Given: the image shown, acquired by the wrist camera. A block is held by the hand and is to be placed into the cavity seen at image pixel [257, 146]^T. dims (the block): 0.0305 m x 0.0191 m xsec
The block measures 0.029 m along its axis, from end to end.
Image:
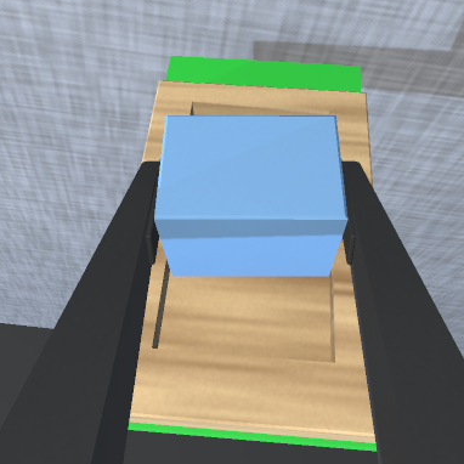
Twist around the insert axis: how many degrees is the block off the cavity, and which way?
4°, counterclockwise
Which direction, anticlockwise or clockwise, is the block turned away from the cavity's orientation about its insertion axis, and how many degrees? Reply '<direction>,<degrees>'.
anticlockwise,4
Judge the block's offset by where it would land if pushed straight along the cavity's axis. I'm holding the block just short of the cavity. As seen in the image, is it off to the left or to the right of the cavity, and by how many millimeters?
To the left, 1 mm
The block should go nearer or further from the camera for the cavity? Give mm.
Further, 19 mm.
